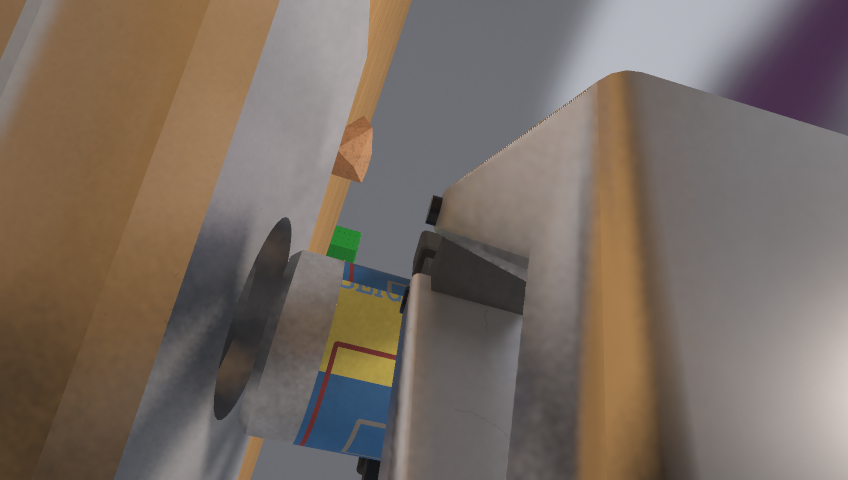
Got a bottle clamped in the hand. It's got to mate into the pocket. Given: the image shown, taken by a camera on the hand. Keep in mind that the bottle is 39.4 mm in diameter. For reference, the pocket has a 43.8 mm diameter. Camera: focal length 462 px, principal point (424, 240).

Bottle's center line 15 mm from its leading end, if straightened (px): (335, 352)
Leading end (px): (267, 335)
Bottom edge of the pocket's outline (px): (223, 418)
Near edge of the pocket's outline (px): (236, 306)
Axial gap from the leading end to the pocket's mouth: 3.2 mm
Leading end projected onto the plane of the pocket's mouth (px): (252, 331)
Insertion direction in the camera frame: [-0.96, -0.27, -0.11]
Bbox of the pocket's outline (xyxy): [213, 217, 291, 419]
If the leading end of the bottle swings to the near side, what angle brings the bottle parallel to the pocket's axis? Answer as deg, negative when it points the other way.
-6
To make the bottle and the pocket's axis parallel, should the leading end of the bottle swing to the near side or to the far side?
Far side
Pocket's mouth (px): (258, 314)
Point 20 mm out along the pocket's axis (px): (348, 337)
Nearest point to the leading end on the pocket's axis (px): (272, 318)
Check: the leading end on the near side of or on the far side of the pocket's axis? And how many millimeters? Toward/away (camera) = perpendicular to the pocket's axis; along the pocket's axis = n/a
0.5 mm to the near side
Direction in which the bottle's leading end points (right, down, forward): [-0.93, -0.28, -0.22]
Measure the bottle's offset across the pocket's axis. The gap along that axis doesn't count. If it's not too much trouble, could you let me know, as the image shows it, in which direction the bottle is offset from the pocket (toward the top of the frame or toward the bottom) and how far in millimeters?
Toward the bottom of the frame, 3.7 mm
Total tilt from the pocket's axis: 6°
